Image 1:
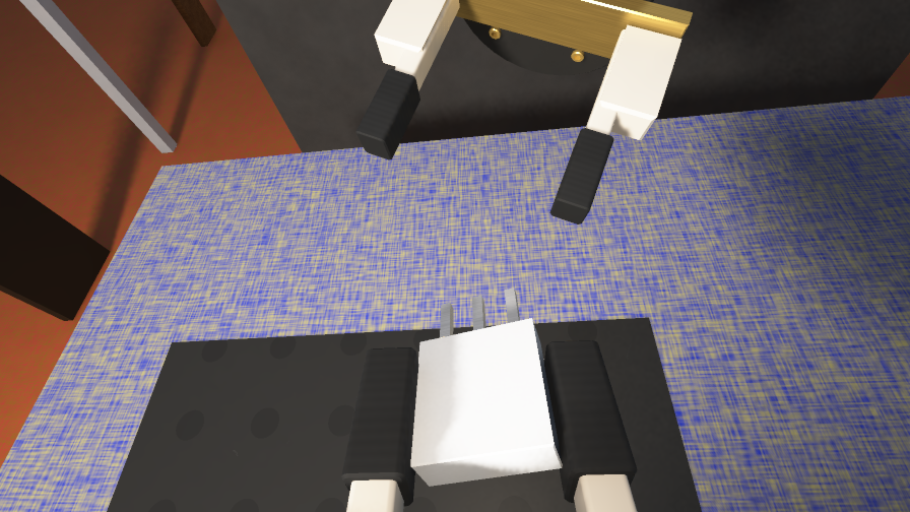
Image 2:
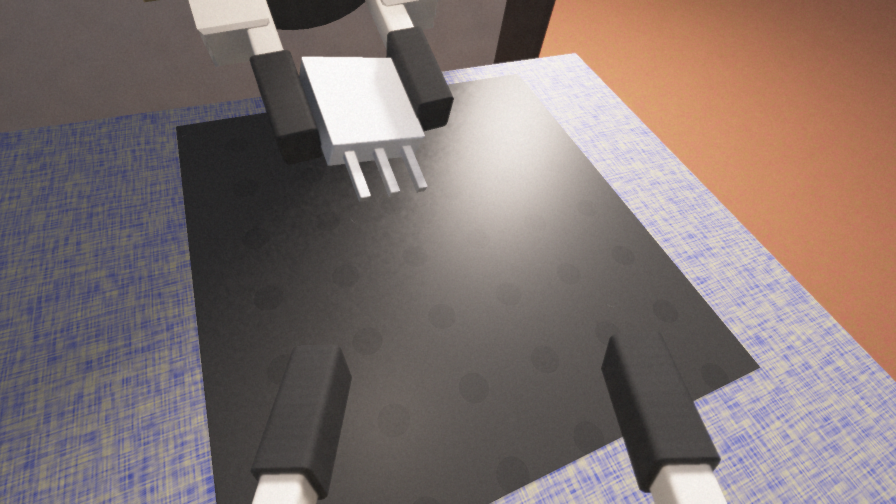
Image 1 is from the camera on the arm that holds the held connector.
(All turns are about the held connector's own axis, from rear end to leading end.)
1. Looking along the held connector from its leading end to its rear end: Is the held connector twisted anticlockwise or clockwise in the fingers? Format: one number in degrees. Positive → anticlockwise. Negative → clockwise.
-14.8
